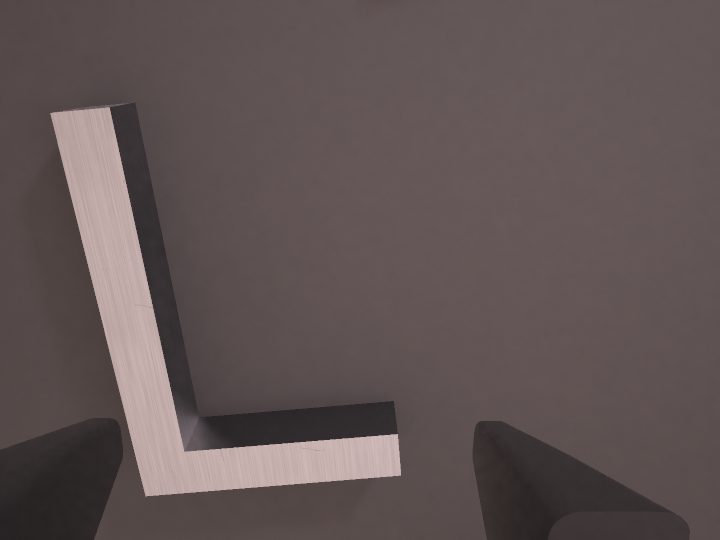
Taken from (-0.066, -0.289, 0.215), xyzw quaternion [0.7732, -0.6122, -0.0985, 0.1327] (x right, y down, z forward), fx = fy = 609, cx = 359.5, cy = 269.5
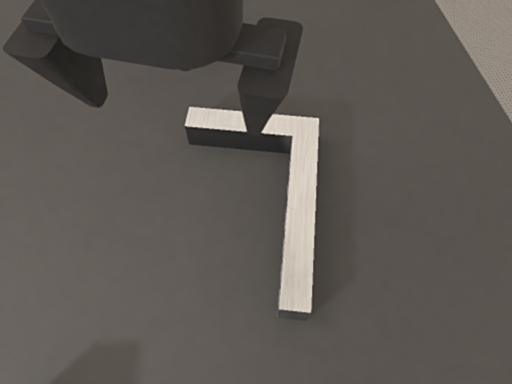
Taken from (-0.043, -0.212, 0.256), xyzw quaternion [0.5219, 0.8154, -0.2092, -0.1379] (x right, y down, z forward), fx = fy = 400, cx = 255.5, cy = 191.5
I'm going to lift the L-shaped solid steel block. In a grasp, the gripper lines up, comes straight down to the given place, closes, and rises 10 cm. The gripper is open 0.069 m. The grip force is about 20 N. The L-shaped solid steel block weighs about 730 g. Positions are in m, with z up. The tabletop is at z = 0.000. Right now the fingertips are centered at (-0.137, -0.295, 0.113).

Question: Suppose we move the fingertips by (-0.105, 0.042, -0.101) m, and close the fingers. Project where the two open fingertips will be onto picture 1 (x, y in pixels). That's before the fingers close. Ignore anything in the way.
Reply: (78, 487) and (250, 488)

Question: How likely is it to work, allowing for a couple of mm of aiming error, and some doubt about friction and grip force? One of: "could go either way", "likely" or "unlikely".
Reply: unlikely
